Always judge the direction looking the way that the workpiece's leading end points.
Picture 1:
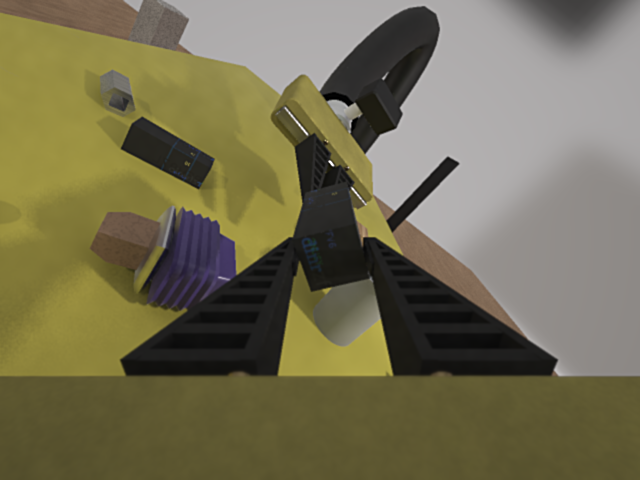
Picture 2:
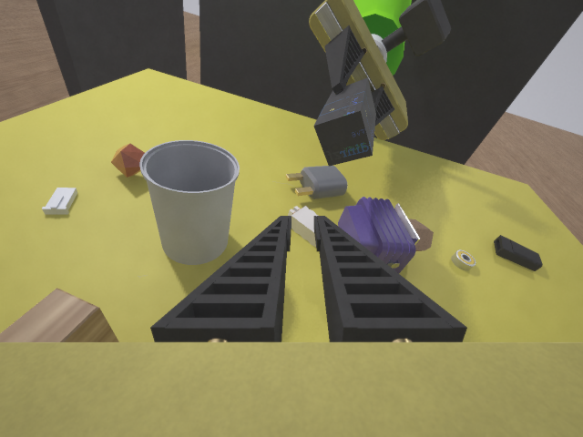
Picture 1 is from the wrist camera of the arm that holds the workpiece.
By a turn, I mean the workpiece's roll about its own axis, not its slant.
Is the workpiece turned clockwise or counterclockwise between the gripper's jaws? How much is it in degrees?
Counterclockwise, 15.6°
